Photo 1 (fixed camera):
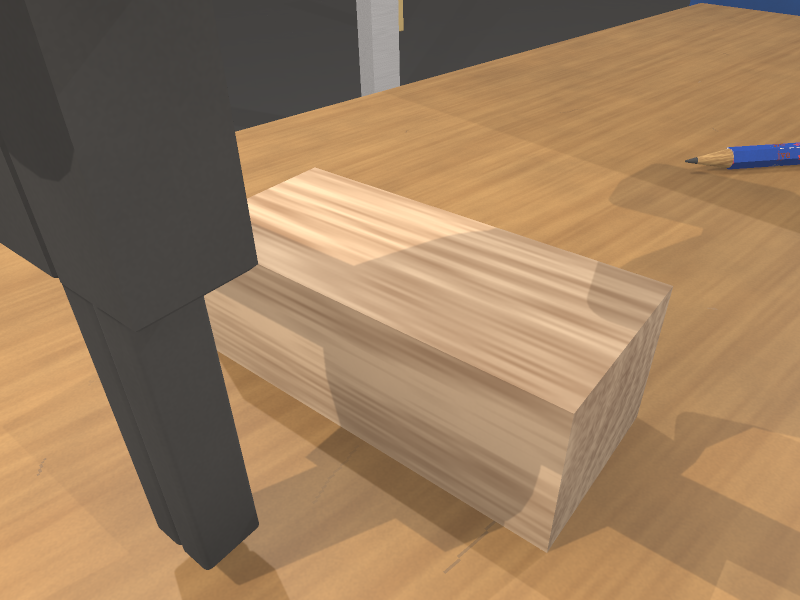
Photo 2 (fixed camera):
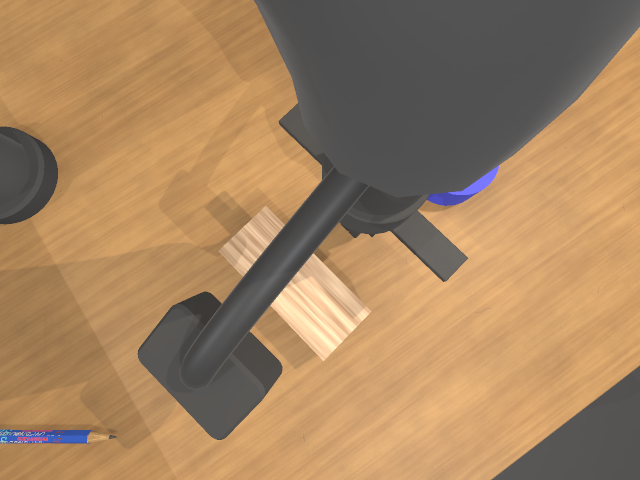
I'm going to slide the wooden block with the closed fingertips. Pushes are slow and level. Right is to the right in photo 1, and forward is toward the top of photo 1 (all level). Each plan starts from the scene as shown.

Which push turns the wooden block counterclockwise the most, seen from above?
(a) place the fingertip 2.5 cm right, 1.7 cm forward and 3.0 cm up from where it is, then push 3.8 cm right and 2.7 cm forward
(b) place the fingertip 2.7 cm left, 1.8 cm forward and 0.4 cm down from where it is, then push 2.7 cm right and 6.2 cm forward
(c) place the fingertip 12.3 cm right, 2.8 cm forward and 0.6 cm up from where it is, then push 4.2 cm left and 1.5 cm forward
(a)

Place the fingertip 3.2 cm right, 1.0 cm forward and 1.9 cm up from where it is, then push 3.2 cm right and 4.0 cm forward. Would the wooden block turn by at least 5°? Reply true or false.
true

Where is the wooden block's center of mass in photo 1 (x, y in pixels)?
(407, 321)

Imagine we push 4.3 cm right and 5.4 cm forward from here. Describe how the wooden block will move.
It slides along with almost no turn.

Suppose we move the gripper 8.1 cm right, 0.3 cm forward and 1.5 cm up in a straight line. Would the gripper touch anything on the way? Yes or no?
Yes

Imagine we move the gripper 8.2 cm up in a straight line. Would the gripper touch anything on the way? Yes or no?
No

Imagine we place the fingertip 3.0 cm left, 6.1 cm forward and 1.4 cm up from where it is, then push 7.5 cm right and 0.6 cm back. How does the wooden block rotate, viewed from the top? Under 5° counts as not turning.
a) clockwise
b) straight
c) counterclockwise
a

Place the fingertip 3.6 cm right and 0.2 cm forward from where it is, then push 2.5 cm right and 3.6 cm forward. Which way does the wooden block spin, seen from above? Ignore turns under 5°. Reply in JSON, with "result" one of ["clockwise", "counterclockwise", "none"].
{"result": "counterclockwise"}

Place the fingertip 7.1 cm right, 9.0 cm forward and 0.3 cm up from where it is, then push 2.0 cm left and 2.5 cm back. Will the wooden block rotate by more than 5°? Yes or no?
No

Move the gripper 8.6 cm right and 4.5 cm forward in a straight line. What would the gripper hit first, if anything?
The wooden block

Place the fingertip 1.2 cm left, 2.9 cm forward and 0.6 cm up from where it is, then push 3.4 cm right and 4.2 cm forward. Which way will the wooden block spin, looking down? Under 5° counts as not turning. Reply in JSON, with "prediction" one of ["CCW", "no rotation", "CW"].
{"prediction": "CW"}

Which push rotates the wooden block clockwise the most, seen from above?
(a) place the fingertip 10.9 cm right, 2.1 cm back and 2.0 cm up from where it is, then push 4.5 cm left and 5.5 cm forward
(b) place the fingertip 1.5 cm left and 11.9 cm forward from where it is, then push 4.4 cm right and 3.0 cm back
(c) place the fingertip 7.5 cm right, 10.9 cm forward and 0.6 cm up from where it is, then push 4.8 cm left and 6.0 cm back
(b)

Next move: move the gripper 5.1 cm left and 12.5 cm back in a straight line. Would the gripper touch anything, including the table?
No
